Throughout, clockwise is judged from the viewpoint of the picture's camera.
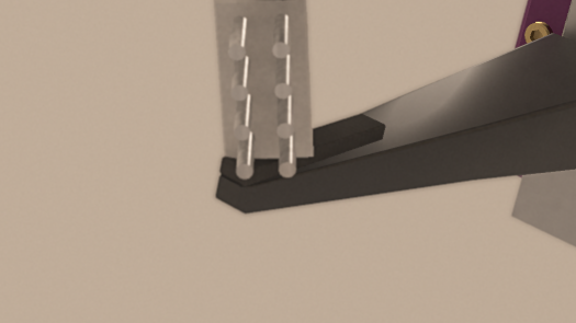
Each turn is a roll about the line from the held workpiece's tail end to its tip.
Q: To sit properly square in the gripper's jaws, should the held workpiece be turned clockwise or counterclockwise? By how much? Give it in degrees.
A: clockwise, 13.7 deg
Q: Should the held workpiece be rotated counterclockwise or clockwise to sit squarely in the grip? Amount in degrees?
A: clockwise, 13.7 deg
